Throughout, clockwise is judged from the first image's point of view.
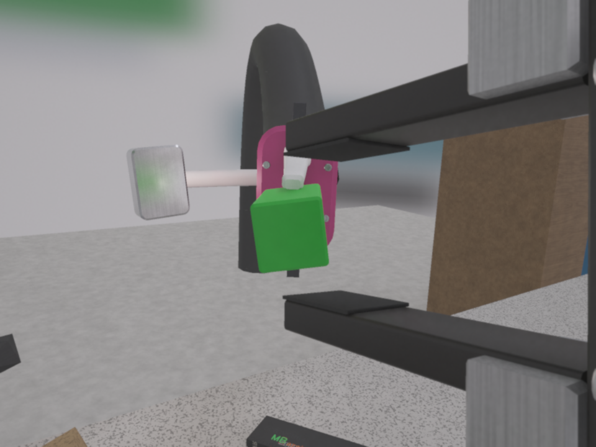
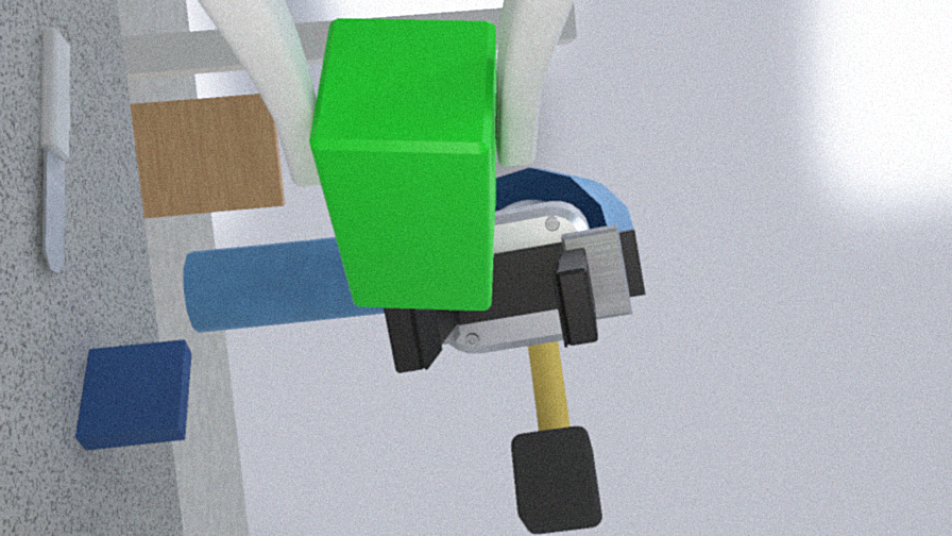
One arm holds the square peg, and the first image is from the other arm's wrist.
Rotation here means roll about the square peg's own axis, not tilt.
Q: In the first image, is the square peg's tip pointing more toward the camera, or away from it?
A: toward
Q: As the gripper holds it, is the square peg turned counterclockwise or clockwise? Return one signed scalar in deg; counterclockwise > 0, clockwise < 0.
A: 9
